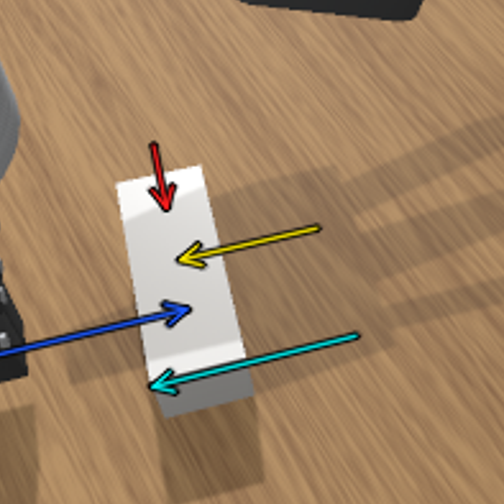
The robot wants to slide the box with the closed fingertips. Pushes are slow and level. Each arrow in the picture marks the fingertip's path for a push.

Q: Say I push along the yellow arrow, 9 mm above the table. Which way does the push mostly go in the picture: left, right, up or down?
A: left

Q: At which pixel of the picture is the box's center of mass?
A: [183, 286]

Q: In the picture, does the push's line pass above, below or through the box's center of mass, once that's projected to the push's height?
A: Above it

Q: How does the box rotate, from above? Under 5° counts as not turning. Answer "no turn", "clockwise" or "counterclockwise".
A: counterclockwise
